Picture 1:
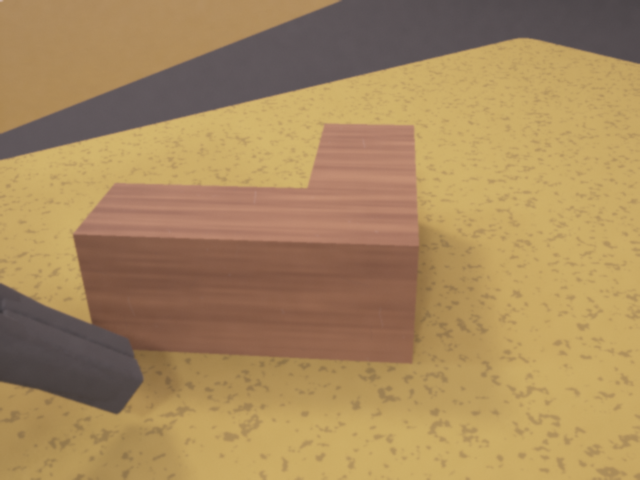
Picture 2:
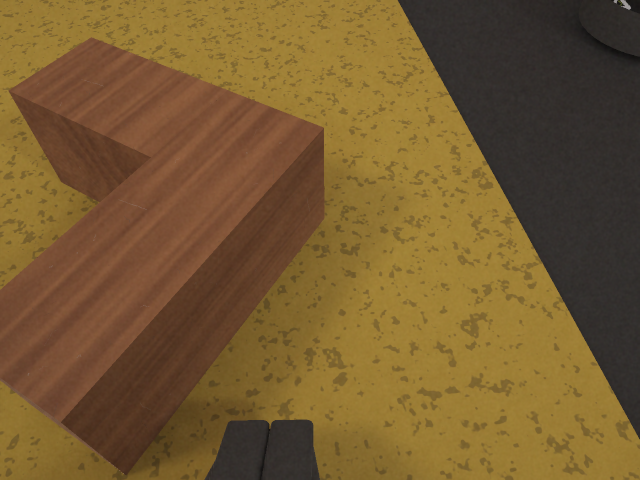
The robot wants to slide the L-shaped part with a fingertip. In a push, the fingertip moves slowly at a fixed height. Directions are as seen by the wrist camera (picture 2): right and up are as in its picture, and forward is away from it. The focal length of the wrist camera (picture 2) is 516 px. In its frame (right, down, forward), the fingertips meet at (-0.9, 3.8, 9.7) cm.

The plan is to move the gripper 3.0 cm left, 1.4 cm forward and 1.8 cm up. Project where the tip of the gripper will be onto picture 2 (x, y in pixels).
(137, 334)

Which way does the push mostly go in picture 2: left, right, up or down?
left

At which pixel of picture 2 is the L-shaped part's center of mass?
(163, 211)

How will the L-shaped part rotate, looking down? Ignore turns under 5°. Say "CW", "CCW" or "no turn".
CW
